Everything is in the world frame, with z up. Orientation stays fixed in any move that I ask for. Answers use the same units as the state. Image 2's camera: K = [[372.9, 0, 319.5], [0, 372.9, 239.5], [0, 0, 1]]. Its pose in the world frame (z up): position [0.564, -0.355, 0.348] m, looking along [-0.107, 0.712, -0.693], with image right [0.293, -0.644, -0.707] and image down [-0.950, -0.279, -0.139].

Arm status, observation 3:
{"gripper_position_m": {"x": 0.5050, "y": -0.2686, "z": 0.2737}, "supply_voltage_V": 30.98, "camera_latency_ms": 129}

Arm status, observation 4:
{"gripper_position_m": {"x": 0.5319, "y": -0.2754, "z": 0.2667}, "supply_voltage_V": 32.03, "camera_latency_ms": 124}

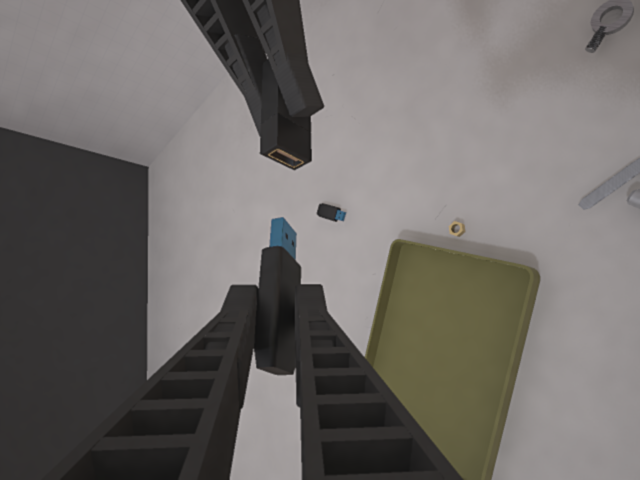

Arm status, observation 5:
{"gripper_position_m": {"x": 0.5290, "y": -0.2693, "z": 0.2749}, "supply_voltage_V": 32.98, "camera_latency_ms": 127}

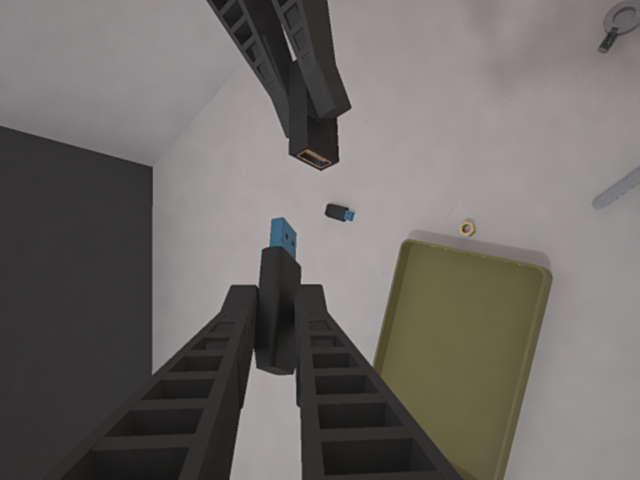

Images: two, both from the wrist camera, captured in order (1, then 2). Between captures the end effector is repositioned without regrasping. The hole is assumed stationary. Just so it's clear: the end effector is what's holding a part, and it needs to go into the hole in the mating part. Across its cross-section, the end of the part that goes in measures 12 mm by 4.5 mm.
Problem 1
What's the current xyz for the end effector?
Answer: {"x": 0.5290, "y": -0.2693, "z": 0.2749}
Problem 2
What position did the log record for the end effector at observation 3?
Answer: {"x": 0.5050, "y": -0.2686, "z": 0.2737}
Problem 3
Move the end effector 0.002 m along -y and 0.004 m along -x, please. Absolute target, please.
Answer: {"x": 0.5250, "y": -0.2713, "z": 0.2749}
